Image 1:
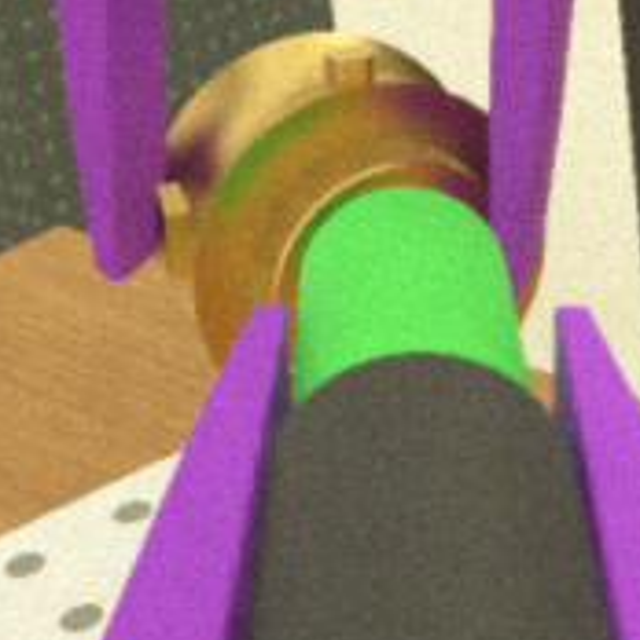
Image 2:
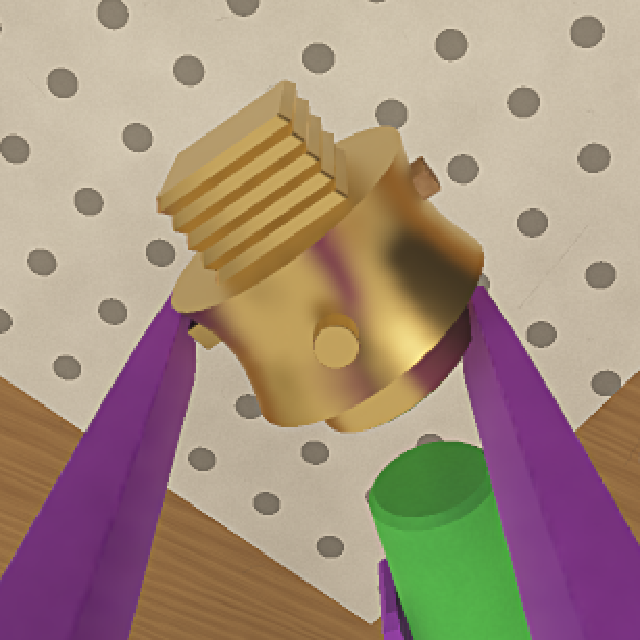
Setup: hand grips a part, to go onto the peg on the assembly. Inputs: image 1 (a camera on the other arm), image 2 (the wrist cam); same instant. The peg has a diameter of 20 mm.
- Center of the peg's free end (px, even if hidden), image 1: (403, 279)
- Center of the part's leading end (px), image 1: (401, 289)
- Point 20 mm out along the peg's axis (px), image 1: (398, 206)
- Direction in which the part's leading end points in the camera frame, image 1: [0.36, 0.21, -0.91]
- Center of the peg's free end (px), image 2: (429, 477)
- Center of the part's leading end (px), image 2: (399, 362)
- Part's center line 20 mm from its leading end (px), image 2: (324, 264)
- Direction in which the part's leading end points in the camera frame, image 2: [0.57, 0.79, 0.22]
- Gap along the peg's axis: 15.4 mm
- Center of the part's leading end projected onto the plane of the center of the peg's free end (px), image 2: (426, 447)
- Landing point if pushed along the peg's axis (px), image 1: (405, 352)

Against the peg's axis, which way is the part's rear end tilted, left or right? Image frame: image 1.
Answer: Left

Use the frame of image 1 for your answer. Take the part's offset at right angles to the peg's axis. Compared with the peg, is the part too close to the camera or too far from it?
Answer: Too far

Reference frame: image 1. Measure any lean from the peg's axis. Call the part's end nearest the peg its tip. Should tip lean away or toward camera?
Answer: toward

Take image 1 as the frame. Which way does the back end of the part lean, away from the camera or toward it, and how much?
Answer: Toward the camera, 2 degrees.

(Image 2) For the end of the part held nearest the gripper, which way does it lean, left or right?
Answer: left

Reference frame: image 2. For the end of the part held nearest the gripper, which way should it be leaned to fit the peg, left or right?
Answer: right
